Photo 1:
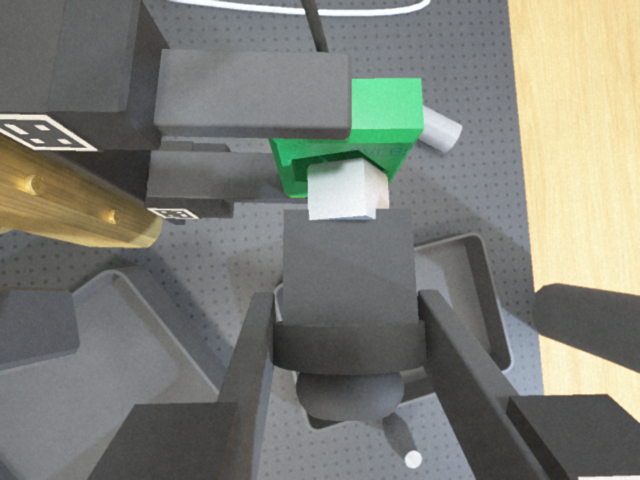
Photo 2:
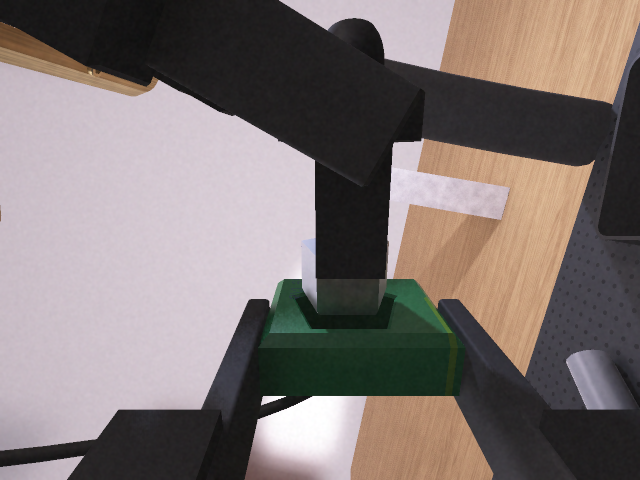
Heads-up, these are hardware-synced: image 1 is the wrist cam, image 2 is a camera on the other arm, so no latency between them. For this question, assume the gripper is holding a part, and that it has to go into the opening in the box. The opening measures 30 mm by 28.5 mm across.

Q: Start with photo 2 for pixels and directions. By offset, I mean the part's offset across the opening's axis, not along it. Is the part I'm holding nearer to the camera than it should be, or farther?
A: It's farther than it should be.

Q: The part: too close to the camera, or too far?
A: Too far

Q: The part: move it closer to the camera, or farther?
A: Closer
